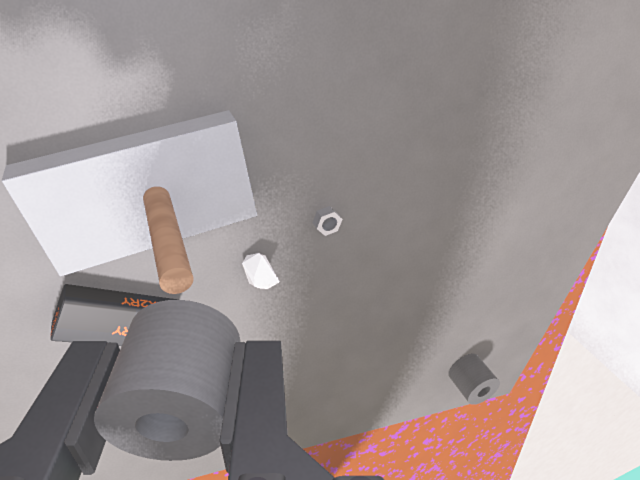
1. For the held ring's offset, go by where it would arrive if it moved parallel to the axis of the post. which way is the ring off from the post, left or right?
left
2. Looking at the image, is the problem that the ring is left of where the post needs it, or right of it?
It's left of it.
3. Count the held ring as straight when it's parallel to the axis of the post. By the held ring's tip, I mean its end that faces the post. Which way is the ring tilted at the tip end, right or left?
Right
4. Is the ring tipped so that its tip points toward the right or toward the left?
Its tip points toward the right.
